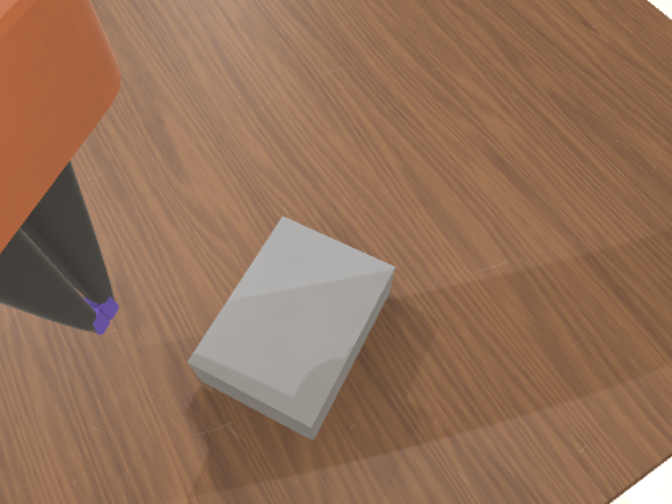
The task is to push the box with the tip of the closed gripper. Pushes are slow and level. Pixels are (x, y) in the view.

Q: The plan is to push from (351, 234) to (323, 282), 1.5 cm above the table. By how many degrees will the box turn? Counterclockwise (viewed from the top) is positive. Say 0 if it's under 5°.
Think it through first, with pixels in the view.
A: In the view, it goes mostly down.
The center of mass is at (297, 324).
The push's line passes through the center of mass.
Pushing down, through the center of mass, slides it with almost no turn.
Answer: 0
